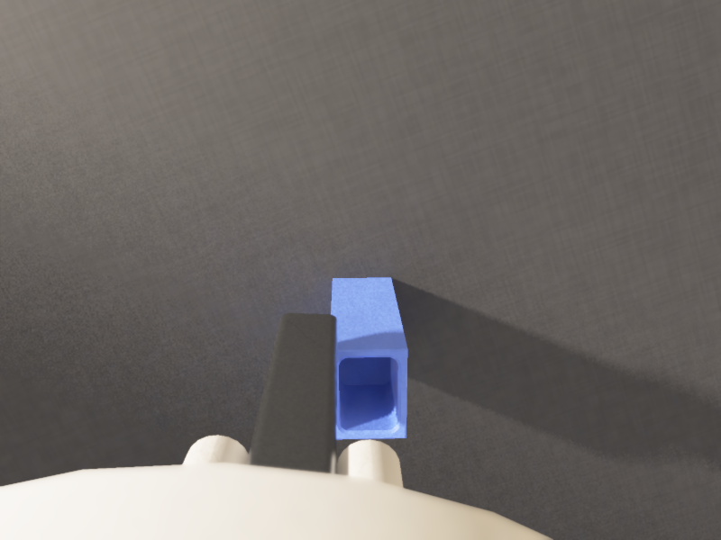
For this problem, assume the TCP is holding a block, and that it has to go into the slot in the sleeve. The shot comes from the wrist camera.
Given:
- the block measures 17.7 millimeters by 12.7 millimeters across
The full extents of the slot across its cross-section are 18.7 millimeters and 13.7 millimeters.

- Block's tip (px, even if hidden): (308, 349)
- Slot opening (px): (368, 395)
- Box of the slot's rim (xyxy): [338, 358, 398, 432]
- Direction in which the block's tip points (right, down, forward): [-0.03, -0.28, 0.96]
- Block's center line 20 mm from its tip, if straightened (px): (303, 388)
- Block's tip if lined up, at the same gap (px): (368, 399)
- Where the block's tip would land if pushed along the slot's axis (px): (308, 346)
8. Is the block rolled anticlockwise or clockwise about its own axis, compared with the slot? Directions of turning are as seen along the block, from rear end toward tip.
Clockwise
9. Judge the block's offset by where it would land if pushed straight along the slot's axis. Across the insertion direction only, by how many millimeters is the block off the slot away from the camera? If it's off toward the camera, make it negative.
-12.4 mm
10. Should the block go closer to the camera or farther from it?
Farther
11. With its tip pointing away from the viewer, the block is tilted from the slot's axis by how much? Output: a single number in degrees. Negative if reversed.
0
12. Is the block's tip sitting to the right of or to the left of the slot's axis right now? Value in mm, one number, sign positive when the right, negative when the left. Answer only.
-13.9
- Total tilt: 0°
